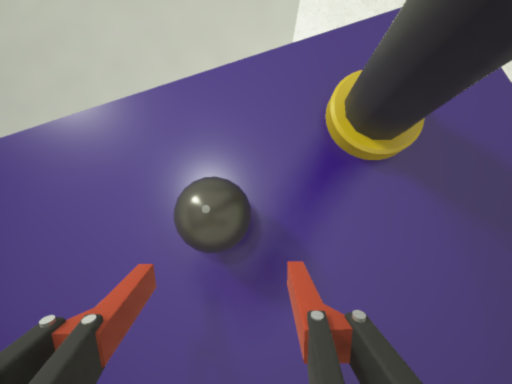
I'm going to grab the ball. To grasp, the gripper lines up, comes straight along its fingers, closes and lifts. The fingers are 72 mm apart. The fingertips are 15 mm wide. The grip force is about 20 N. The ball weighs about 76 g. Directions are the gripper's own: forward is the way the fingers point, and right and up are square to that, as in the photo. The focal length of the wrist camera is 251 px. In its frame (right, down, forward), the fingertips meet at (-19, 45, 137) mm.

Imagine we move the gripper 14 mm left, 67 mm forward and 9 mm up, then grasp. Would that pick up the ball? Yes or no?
Yes

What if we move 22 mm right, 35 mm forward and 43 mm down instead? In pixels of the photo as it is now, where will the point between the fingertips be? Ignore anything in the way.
(261, 301)

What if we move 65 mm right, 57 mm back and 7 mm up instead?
(401, 349)

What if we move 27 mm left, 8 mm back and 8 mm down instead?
(168, 298)

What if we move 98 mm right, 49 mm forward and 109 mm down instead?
(352, 358)

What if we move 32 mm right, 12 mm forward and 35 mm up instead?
(278, 205)

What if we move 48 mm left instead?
(133, 276)

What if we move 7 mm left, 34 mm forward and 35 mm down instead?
(219, 293)

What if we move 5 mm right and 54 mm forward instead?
(237, 235)
